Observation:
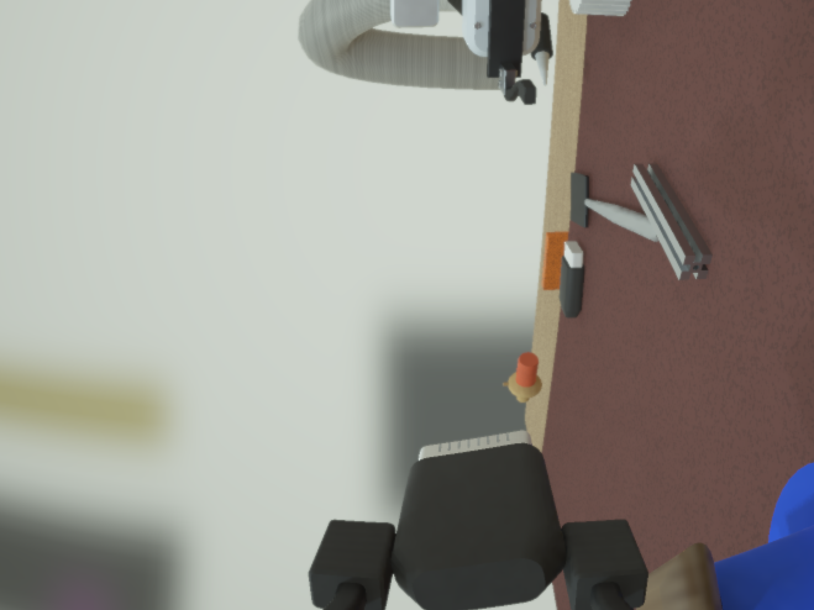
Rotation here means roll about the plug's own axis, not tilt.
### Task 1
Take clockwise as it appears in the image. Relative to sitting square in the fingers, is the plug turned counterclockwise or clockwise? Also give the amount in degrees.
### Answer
10.1° counterclockwise
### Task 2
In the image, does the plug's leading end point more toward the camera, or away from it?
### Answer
Away
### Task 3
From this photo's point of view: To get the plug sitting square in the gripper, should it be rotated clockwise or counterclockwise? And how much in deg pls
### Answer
10.1° clockwise
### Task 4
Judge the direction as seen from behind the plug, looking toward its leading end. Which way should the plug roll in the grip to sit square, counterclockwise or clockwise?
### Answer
Clockwise
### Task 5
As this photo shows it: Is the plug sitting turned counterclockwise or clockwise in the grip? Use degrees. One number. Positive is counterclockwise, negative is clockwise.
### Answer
10.1
